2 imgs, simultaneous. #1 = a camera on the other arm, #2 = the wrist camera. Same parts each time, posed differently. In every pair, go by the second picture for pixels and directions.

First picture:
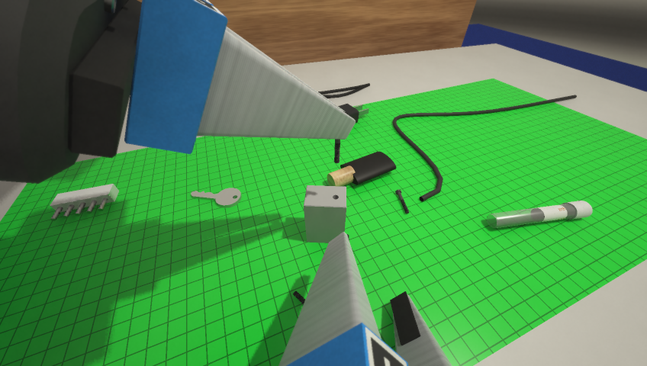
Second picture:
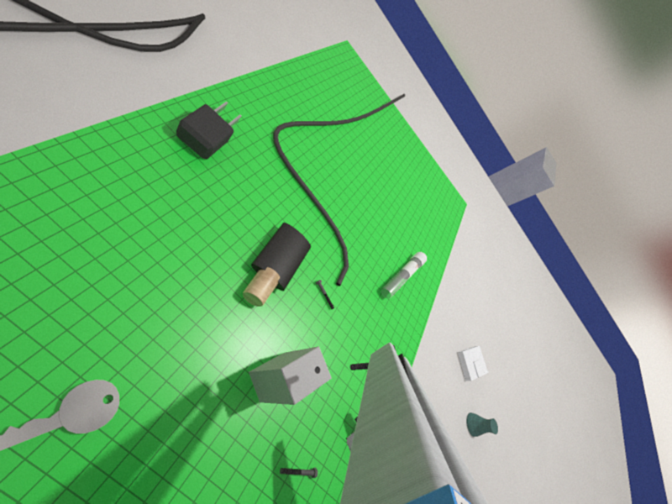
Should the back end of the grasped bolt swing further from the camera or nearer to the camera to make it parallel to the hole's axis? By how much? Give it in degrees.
0°

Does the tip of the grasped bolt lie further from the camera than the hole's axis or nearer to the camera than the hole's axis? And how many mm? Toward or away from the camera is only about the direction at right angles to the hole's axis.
0.0 mm

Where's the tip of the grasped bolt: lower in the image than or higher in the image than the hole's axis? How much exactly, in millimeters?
0.0 mm

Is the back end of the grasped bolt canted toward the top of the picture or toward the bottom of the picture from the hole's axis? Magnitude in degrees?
0°

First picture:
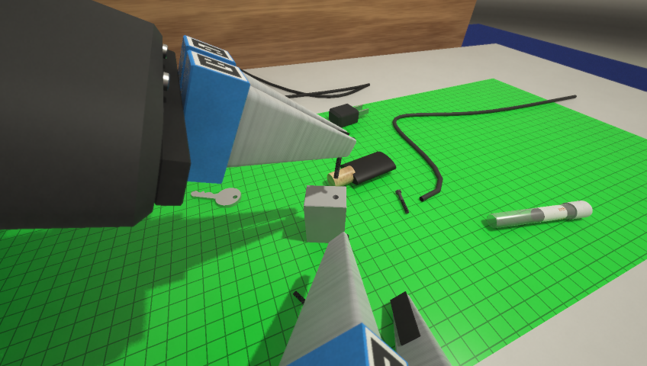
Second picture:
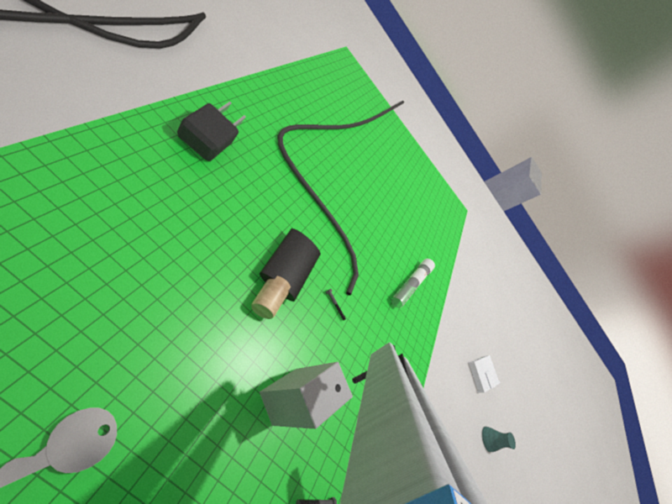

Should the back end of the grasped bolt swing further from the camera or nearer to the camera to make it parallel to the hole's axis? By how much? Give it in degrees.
nearer, 1°

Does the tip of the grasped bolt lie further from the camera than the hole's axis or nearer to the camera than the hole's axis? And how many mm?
nearer, 1.5 mm

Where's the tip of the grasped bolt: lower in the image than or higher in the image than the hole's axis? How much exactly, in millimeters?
higher, 2.6 mm

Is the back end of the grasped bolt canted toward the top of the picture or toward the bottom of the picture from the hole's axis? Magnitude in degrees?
up, 14°

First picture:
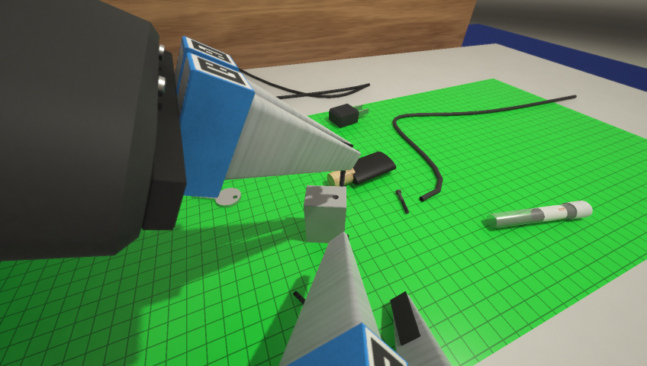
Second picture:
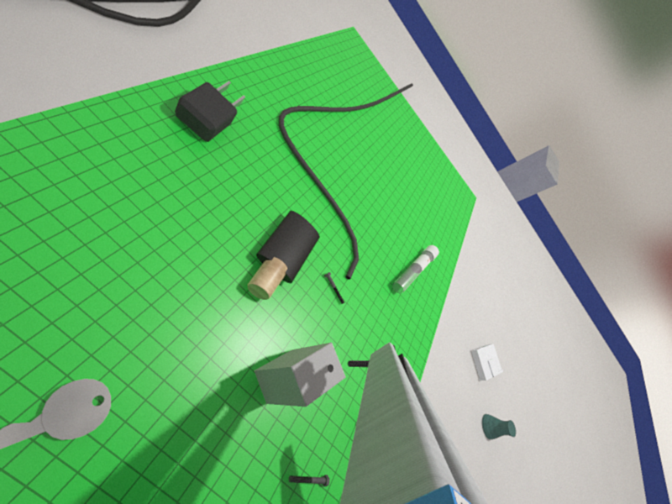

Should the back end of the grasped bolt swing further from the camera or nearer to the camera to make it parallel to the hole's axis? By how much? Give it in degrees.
nearer, 3°

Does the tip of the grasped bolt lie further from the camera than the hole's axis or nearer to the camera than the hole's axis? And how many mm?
further, 3.2 mm

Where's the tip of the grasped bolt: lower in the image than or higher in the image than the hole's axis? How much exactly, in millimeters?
higher, 1.3 mm

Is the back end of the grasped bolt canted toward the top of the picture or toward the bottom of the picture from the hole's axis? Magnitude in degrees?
down, 4°

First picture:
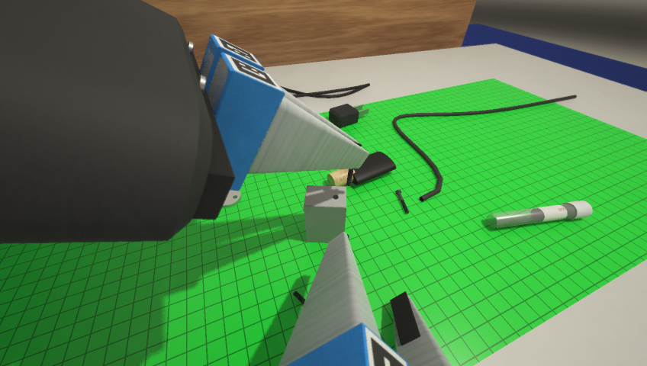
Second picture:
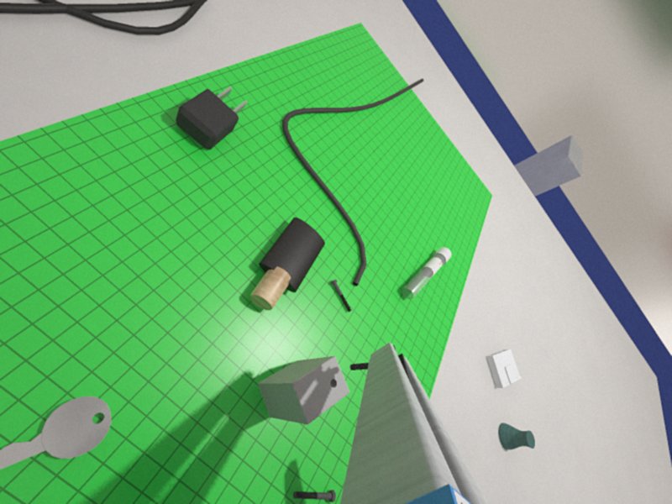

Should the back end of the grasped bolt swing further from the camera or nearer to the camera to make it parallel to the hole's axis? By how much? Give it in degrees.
nearer, 3°

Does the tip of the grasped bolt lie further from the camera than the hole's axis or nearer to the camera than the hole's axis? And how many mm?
further, 5.5 mm

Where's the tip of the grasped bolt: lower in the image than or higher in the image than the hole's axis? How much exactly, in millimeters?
higher, 6.8 mm

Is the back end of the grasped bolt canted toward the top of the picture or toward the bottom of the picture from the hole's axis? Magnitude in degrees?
up, 1°

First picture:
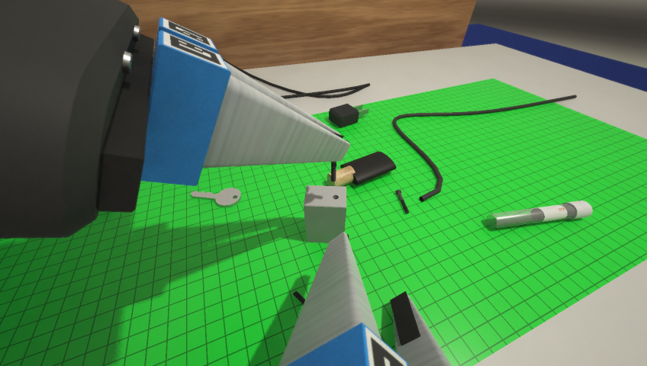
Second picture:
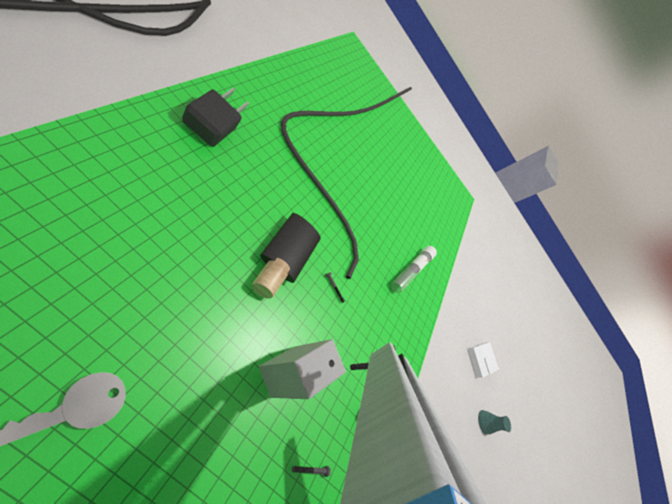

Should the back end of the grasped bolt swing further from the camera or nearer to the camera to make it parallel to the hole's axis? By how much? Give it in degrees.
0°

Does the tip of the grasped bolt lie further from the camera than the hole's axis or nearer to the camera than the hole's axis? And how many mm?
nearer, 0.7 mm

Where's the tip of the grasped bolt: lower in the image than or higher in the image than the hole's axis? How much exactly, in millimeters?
lower, 2.6 mm

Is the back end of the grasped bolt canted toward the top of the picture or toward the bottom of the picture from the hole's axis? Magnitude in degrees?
0°
